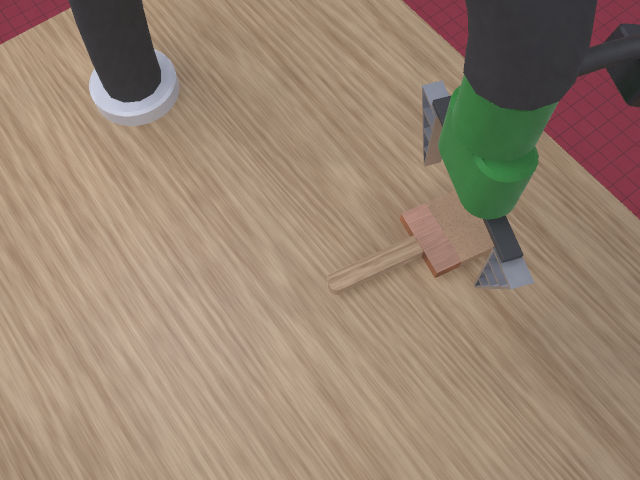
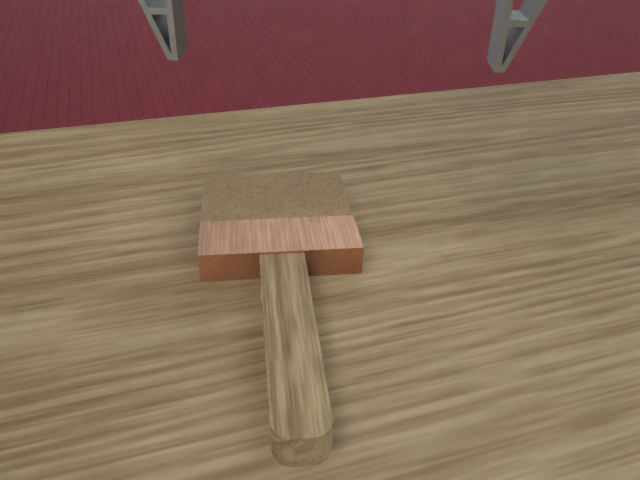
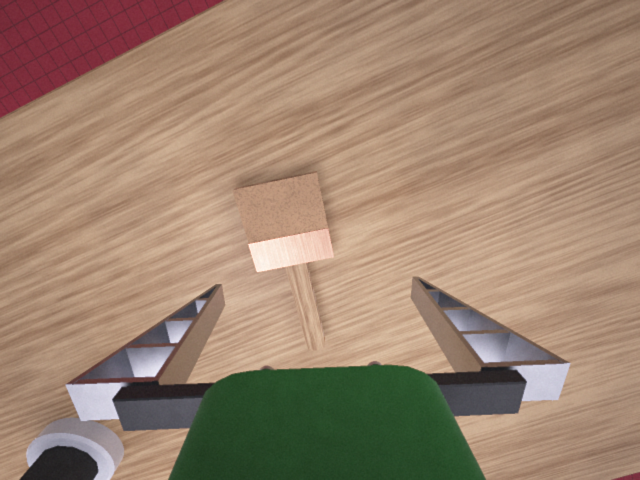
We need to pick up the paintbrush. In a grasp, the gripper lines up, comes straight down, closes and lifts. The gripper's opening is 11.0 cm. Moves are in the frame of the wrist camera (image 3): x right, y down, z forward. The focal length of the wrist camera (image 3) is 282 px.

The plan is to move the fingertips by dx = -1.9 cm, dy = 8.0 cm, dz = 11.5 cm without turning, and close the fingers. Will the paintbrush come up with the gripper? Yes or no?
No

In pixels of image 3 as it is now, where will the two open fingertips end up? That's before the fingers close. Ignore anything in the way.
[244, 353] and [354, 348]

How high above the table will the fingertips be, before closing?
0.4 cm
